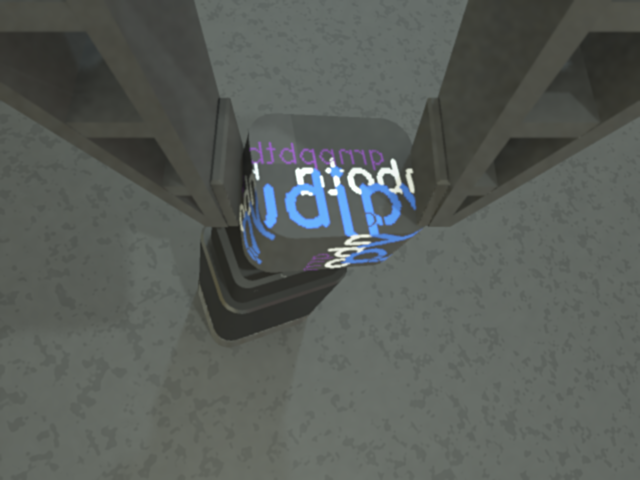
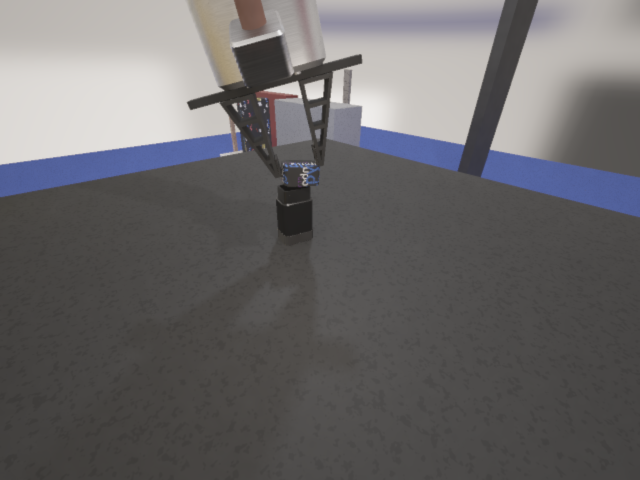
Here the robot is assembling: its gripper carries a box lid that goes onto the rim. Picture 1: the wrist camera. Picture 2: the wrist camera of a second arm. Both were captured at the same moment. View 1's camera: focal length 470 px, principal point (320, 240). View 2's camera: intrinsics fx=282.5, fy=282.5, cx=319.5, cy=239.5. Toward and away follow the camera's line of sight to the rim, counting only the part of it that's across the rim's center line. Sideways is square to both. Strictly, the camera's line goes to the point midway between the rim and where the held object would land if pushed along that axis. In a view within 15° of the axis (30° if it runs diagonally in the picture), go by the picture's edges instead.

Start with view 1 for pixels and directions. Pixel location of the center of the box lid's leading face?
(314, 214)
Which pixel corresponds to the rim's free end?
(284, 231)
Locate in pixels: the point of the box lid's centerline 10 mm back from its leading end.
(330, 190)
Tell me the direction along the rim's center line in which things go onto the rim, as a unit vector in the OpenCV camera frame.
[-0.24, 0.37, 0.90]
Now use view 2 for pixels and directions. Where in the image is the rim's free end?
(293, 186)
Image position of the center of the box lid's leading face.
(299, 182)
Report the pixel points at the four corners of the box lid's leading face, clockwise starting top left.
(280, 178), (312, 177), (320, 185), (285, 187)
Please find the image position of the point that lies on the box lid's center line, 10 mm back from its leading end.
(300, 171)
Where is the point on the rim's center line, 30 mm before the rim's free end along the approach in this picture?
(292, 152)
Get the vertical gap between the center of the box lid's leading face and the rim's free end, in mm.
2.6
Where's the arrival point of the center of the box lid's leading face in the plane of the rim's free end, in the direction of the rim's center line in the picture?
(299, 184)
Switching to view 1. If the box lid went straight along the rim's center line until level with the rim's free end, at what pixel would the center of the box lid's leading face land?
(312, 219)
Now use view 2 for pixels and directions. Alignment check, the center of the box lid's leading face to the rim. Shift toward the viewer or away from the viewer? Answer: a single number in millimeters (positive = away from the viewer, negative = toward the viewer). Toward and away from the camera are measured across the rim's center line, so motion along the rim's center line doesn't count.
-3.5
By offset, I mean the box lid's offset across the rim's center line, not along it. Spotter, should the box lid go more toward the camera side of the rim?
Yes
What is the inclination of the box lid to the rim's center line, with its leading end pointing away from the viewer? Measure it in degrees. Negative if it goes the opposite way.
-1
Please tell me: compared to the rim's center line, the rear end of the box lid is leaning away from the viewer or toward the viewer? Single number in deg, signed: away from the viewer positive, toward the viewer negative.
+1
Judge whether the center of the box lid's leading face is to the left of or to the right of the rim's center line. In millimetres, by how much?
5.5 mm right
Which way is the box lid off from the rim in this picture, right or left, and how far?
Right, 5.5 mm
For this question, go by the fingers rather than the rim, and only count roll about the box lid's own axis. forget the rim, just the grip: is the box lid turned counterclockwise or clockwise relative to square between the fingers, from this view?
counterclockwise
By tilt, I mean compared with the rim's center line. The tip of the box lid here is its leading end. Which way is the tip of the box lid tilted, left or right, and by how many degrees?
Left, 3 degrees
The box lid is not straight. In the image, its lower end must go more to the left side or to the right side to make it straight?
right
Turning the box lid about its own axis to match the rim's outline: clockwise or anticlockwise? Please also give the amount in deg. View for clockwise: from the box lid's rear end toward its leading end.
12° anticlockwise
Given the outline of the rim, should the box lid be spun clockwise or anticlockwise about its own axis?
anticlockwise
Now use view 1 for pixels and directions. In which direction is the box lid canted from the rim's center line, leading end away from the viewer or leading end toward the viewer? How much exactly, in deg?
3° toward
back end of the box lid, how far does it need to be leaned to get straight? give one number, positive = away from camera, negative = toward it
-3°
